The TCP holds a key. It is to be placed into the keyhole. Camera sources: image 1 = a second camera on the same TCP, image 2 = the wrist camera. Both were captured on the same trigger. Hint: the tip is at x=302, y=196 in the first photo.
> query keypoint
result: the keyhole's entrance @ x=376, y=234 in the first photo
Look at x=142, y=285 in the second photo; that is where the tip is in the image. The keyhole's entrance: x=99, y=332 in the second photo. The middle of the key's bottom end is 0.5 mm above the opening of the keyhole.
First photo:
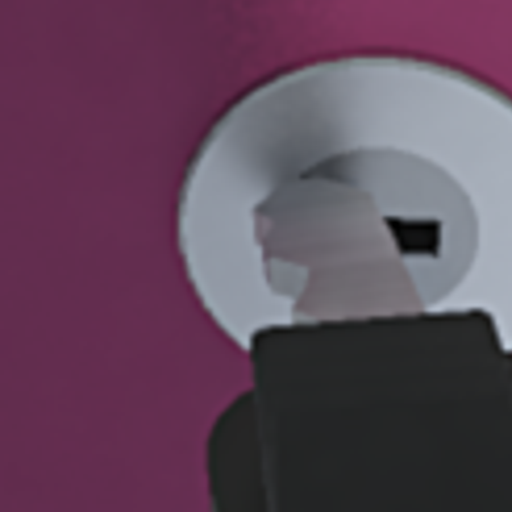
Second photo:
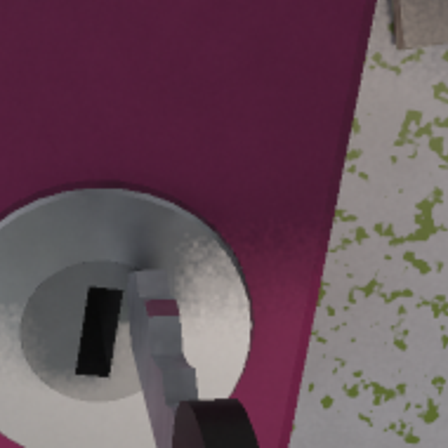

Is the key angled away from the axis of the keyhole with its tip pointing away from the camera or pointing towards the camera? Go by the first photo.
away
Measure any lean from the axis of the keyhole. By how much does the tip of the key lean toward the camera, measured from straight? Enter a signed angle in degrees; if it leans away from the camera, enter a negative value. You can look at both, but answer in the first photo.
-4°
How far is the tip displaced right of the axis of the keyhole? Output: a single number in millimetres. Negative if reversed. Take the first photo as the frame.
-5
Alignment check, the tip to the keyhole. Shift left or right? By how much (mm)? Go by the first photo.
right, 5 mm
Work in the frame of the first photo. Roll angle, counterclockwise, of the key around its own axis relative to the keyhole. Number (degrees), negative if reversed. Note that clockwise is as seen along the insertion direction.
7
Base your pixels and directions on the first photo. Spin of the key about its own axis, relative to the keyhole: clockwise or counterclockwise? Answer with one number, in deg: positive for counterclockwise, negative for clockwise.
7
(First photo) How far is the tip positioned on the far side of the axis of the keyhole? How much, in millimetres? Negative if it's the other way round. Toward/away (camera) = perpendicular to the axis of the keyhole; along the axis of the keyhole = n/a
-4
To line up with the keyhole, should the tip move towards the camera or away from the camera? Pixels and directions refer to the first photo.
away
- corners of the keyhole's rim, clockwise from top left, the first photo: x=313, y=211, x=442, y=219, x=439, y=257, x=311, y=249
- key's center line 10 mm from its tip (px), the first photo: x=333, y=273
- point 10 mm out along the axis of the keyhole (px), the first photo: x=388, y=325
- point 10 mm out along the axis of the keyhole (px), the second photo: x=109, y=395
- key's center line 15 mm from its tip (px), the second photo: x=175, y=404
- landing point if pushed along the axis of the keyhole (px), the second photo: x=142, y=282
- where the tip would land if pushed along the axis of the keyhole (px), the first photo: x=301, y=192
